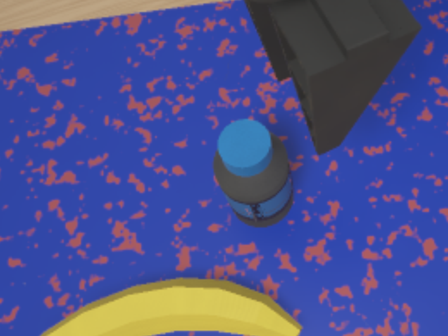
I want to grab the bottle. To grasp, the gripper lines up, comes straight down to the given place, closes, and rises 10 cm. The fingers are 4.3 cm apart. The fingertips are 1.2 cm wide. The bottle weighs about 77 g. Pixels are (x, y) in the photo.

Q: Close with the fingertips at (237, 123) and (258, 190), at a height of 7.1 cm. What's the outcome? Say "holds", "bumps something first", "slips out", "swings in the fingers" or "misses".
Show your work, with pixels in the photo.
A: Way in: clear.
The fingers overlap it by 1.8 cm from their tips.
Width at the pads: 3.1 cm
Once gripped, the pads press on it about 30° from head-on.
Weight: about 77 g
Center of mass: (255, 175), 0.0 cm horizontally from the middle of where it's gripped
The pads can hold that.
Answer: holds
